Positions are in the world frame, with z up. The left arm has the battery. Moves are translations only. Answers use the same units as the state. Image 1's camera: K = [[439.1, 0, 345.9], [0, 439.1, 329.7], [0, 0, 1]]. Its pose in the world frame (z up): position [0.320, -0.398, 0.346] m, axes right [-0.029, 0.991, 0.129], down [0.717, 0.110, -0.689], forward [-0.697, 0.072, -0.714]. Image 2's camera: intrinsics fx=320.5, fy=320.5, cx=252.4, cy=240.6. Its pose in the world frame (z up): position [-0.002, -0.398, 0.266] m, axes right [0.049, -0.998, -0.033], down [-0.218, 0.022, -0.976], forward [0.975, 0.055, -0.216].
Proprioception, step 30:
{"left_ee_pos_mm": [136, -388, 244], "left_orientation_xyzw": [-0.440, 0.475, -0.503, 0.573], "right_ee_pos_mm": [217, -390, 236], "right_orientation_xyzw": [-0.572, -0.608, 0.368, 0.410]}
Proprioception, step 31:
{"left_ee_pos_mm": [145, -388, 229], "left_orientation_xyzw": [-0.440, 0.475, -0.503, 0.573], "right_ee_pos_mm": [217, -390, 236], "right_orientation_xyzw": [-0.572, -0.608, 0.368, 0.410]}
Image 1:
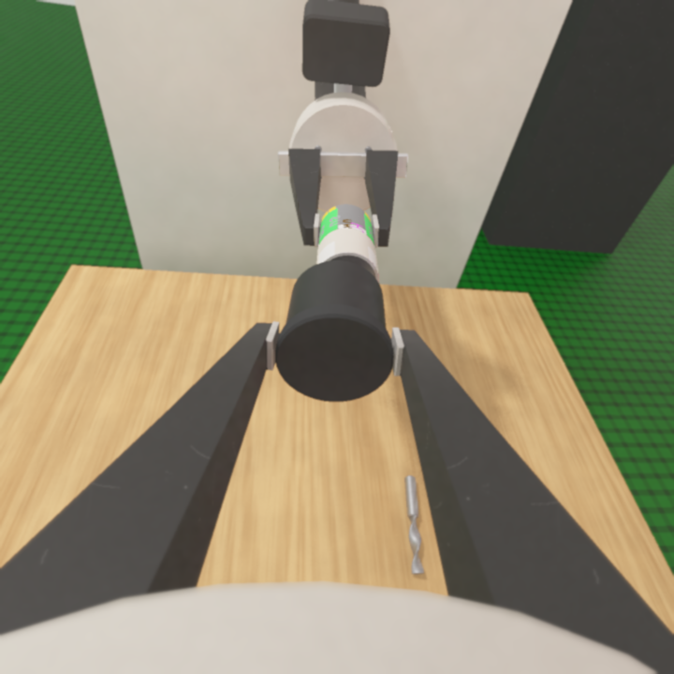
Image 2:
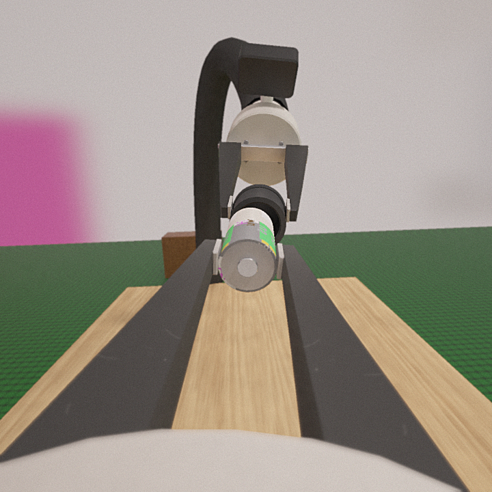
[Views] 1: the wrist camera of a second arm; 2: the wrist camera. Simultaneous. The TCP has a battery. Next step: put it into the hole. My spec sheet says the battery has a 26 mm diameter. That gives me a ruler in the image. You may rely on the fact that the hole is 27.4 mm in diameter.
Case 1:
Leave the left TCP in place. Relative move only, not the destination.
[0, 0, 0]
